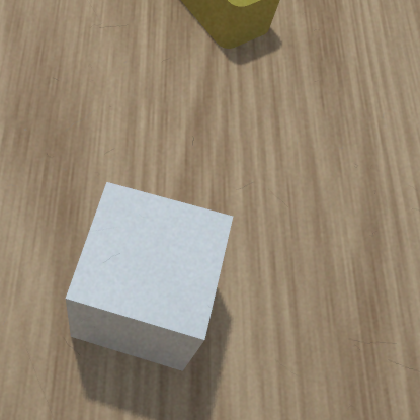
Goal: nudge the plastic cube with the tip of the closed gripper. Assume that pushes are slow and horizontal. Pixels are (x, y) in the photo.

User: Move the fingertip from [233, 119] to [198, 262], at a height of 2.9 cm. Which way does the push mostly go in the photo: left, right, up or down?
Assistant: down

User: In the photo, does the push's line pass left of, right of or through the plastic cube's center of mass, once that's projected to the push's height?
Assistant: Right of it

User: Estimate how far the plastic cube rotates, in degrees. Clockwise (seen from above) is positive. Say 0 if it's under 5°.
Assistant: 20
